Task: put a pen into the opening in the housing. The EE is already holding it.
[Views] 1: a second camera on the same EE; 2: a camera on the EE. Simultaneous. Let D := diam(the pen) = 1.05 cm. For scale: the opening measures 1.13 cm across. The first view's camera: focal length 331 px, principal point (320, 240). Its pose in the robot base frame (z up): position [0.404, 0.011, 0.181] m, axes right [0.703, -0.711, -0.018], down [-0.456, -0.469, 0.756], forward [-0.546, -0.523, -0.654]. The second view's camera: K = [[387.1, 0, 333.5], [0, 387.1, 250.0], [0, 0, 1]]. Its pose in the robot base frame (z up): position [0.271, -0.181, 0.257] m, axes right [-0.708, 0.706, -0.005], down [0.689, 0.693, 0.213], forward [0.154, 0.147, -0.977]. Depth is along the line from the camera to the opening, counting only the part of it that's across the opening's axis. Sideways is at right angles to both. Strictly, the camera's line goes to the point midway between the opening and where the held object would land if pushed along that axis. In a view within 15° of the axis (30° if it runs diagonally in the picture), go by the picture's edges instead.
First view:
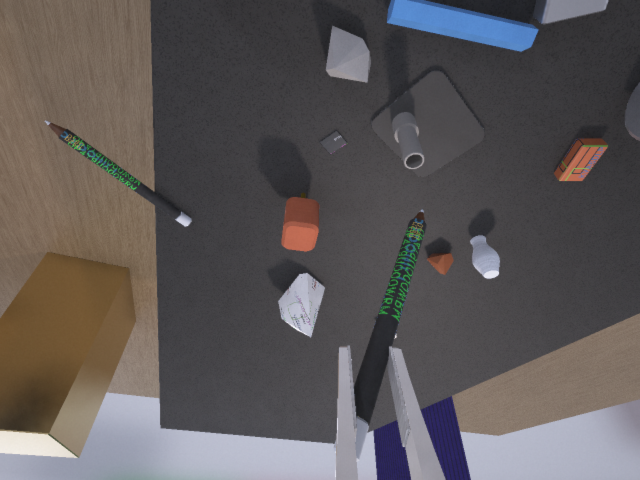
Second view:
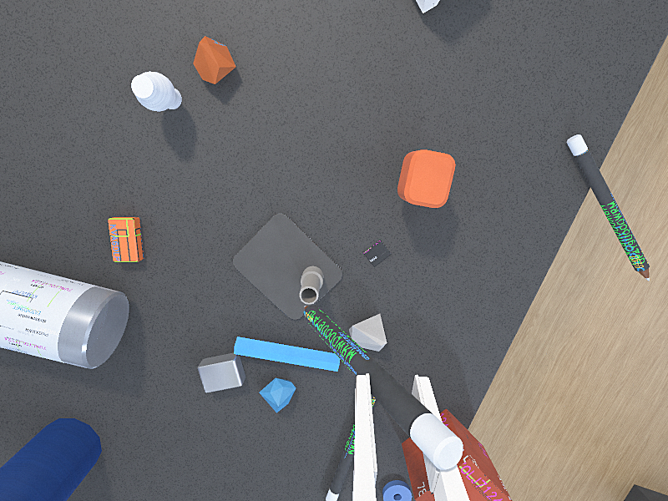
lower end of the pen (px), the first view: (422, 209)
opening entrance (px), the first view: (414, 161)
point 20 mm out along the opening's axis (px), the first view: (419, 179)
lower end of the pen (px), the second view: (305, 306)
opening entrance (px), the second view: (308, 295)
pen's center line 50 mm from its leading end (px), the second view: (334, 337)
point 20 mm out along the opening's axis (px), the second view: (306, 305)
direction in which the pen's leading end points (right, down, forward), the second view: [-0.37, -0.17, 0.92]
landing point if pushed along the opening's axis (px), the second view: (309, 286)
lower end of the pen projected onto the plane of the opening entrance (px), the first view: (411, 169)

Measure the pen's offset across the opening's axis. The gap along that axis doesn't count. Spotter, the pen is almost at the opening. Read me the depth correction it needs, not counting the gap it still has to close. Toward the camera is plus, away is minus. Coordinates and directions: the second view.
-6.8 mm

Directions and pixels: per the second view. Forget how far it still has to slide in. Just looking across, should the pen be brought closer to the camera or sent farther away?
farther away

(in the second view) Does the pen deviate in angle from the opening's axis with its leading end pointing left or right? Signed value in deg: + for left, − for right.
+21

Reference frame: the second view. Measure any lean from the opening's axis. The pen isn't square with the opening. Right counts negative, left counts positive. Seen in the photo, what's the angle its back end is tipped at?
-21°

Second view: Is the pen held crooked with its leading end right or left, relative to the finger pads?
left

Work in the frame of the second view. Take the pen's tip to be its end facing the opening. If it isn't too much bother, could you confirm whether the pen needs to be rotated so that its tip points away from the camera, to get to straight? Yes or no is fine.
No

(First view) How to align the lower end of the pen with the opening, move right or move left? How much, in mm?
right, 3.2 mm

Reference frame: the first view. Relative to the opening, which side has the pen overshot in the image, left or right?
Left
